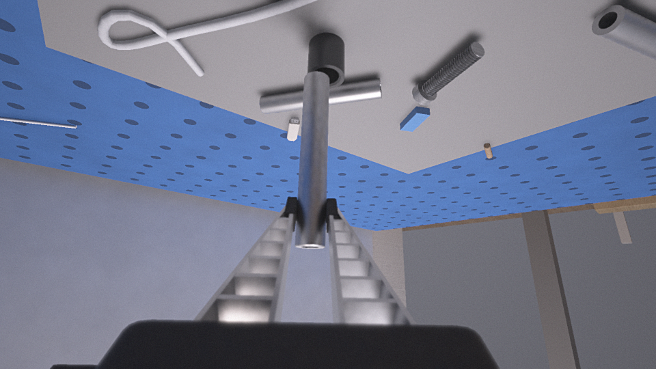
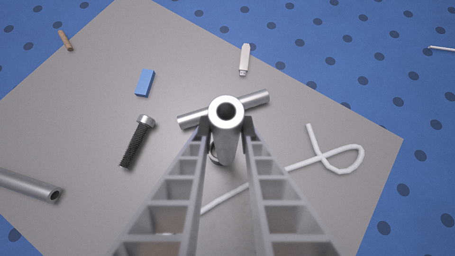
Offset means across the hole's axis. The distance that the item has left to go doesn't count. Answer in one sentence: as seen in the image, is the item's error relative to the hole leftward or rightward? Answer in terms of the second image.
Its error is rightward.
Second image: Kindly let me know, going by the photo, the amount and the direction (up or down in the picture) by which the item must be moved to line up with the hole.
Up, 9.6 mm
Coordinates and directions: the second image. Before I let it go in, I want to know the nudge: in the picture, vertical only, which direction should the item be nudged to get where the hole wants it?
Up
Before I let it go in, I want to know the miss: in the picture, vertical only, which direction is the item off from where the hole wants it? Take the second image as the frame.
Down
